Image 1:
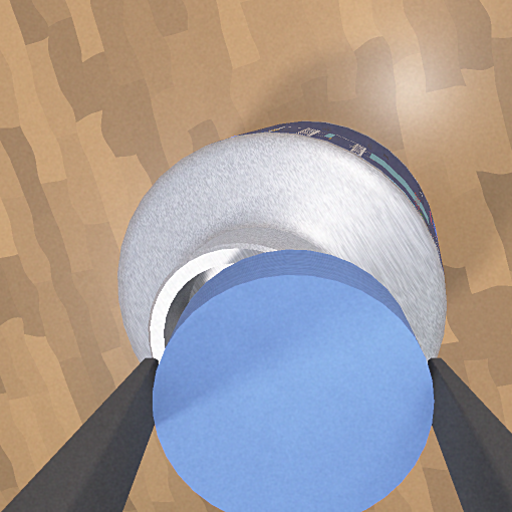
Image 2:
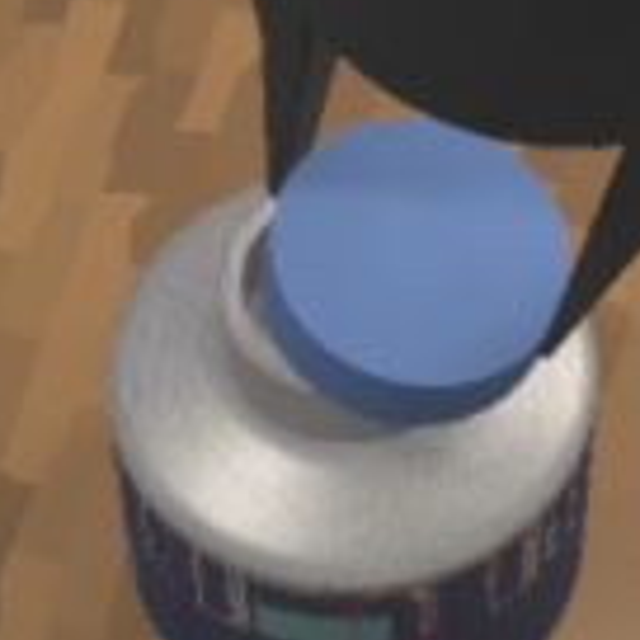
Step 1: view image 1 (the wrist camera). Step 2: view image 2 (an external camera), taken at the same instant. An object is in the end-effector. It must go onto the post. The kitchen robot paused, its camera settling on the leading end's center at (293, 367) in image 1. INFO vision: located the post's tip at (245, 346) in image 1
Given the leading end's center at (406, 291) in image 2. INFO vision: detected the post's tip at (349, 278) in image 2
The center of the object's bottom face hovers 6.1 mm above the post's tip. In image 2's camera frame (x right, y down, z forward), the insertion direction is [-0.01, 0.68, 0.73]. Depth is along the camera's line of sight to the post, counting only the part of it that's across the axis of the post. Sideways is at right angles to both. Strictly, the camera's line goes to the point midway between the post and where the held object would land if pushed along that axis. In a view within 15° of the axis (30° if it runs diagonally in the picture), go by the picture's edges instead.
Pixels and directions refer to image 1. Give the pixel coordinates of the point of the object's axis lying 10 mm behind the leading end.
(293, 390)
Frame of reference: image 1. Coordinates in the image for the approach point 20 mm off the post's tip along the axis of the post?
(217, 389)
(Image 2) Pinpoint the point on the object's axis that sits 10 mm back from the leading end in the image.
(415, 264)
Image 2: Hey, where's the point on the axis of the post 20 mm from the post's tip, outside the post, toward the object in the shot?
(348, 214)
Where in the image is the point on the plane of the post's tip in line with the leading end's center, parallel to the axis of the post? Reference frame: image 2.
(406, 310)
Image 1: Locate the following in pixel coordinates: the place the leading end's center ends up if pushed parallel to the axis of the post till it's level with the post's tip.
(298, 354)
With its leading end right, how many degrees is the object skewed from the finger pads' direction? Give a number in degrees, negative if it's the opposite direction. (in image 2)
0
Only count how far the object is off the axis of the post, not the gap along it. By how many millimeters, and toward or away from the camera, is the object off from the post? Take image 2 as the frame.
7.1 mm toward the camera.
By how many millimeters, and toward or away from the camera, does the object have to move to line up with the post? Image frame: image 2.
7.1 mm away from the camera.
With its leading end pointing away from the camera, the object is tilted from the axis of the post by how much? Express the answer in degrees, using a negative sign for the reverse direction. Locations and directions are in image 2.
6
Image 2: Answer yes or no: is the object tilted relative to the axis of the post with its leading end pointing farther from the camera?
yes
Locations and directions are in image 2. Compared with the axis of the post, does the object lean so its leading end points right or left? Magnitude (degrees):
9° left
